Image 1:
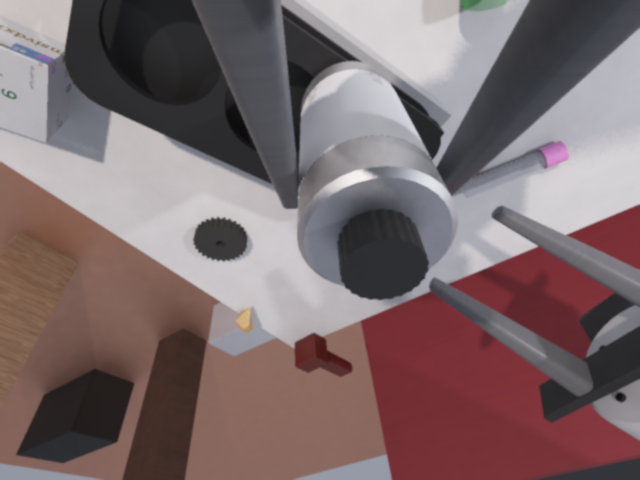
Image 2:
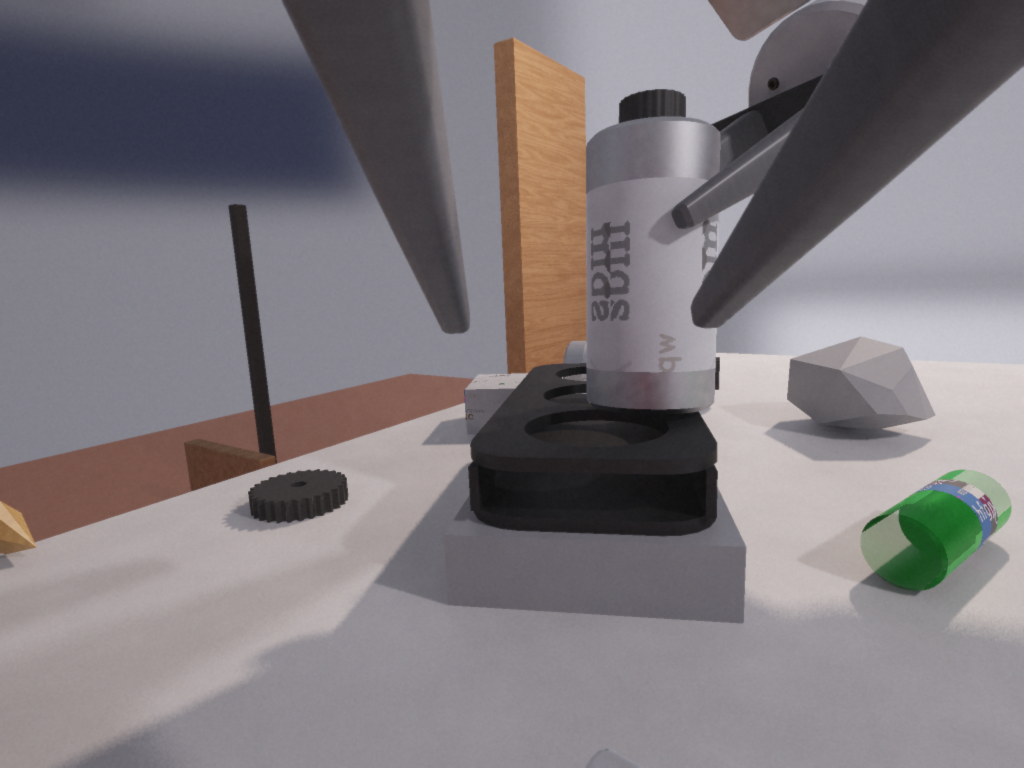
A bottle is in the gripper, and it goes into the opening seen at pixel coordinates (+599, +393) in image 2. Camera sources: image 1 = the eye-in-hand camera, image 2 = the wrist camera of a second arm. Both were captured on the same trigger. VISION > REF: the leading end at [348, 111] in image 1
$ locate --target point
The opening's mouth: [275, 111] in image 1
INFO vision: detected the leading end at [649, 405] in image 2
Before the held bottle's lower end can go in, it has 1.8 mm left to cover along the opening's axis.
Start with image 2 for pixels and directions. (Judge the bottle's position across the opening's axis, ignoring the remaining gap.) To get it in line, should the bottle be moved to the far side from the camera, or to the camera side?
To the far side from the camera, 30 mm.
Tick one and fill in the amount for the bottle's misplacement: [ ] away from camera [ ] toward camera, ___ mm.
Toward camera, 30 mm
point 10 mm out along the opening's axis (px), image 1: [275, 121]
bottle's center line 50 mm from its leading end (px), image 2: [650, 269]
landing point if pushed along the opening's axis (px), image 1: [347, 109]
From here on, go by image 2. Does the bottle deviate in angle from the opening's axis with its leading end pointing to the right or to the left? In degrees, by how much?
left, 1 degree
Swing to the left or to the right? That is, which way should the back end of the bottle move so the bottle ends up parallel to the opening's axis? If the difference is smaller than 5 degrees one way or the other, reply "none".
none
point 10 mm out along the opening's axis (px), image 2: [598, 370]
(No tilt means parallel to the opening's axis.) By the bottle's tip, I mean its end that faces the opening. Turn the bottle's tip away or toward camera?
away
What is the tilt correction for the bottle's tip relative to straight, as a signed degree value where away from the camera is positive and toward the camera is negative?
+5°
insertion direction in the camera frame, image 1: [-0.09, -0.70, 0.71]
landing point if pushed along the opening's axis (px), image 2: [648, 409]
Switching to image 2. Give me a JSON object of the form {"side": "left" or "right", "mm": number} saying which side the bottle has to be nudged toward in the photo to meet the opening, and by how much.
{"side": "left", "mm": 19}
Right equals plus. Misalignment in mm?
19 mm
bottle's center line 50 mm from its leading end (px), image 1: [359, 161]
